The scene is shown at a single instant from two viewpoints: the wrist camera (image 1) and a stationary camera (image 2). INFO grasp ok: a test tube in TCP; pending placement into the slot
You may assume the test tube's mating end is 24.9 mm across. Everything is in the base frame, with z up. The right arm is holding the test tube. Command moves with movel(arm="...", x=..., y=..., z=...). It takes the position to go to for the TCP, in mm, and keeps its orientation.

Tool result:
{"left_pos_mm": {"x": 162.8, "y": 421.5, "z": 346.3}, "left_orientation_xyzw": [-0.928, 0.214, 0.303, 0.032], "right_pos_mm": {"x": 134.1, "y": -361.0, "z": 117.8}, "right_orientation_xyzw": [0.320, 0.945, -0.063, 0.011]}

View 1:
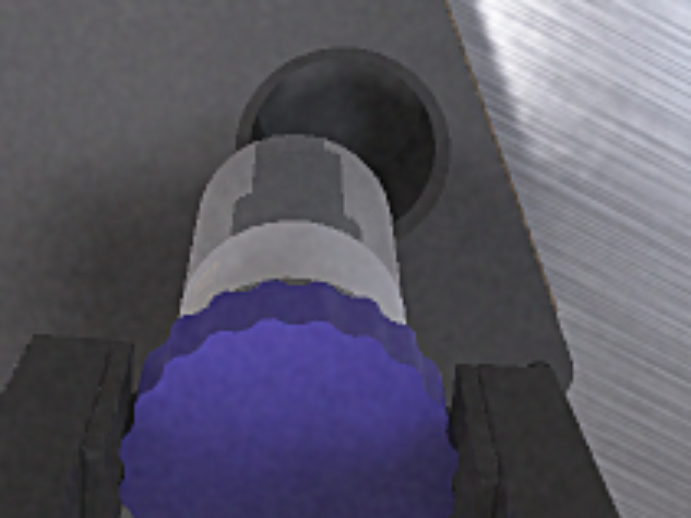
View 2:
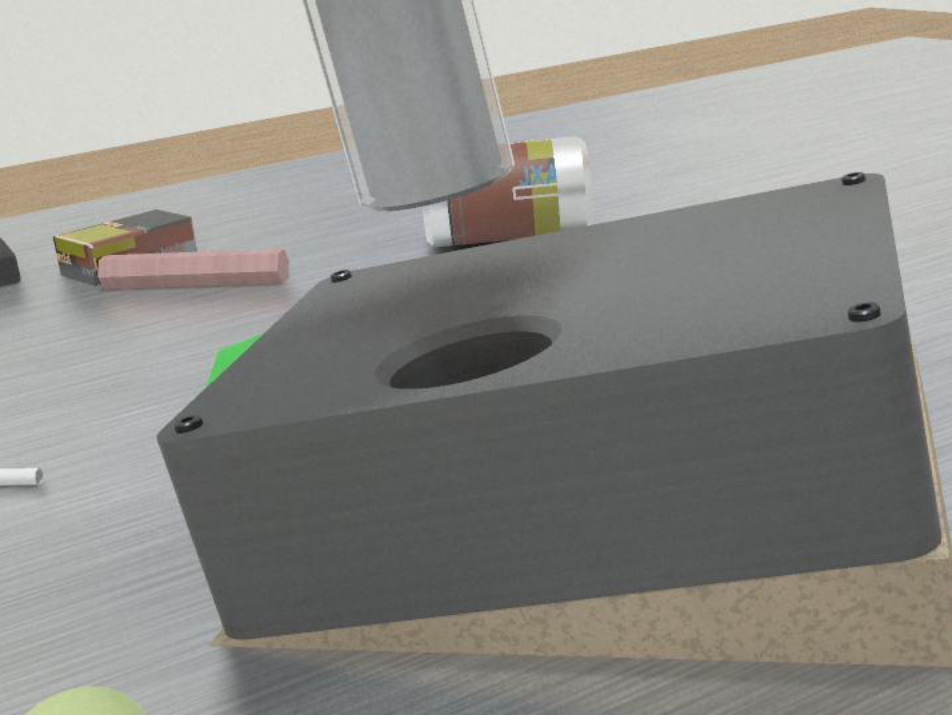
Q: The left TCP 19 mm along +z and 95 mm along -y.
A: movel(arm="left", x=162.8, y=326.5, z=365.3)
